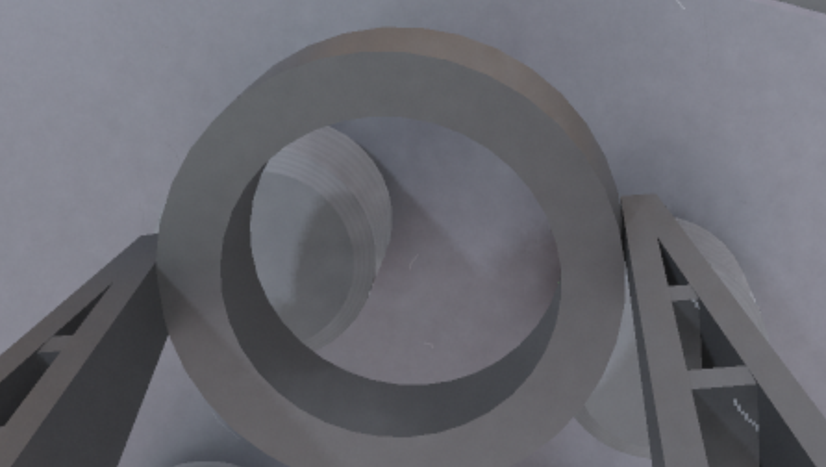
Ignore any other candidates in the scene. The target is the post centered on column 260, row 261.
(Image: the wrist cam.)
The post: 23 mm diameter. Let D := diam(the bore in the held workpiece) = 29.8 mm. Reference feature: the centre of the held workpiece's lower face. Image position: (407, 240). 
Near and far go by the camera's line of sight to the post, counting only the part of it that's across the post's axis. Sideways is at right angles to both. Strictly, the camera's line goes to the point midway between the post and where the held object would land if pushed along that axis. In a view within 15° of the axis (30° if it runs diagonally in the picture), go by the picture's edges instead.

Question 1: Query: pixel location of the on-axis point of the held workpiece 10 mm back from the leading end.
(392, 277)

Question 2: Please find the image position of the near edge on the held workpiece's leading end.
(508, 54)

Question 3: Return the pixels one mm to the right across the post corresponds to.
9.9

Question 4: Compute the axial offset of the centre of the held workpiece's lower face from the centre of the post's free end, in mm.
11.3

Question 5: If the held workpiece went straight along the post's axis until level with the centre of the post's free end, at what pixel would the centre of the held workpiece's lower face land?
(418, 210)

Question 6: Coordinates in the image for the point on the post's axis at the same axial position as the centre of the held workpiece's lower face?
(238, 294)

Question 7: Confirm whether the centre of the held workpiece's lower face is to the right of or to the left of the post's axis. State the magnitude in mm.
11.7 mm right

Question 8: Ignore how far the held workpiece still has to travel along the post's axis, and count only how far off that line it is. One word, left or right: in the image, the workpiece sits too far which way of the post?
right

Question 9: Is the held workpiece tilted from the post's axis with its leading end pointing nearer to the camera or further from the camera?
nearer

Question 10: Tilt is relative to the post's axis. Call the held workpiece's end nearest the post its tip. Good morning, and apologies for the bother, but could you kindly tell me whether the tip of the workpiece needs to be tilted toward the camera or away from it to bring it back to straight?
Away

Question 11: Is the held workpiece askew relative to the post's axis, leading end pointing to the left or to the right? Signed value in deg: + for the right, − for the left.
0.1

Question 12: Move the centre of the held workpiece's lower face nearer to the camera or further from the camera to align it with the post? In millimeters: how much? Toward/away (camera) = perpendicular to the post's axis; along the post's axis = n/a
12.4 mm further

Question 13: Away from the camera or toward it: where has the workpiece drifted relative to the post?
Toward it
